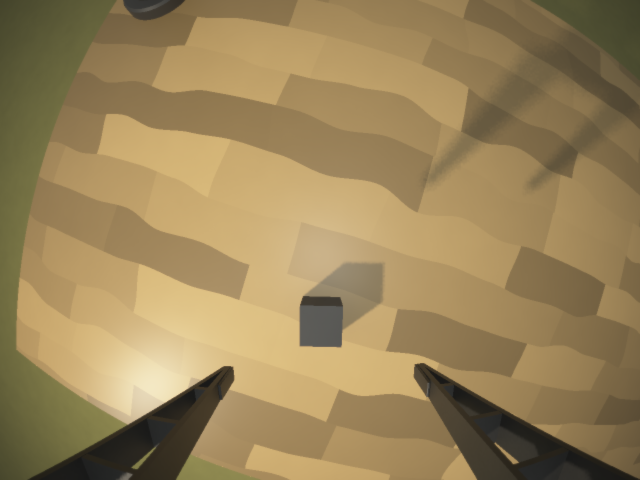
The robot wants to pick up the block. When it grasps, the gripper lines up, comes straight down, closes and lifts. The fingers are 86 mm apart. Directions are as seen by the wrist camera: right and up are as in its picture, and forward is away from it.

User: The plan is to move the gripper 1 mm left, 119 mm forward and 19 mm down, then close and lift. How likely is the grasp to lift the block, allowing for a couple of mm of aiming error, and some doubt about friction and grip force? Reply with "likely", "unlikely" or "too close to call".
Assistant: too close to call

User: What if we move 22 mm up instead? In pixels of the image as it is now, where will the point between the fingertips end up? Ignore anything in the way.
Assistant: (324, 330)

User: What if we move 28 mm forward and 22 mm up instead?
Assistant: (324, 316)

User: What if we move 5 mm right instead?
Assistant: (333, 375)

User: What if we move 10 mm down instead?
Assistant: (323, 394)
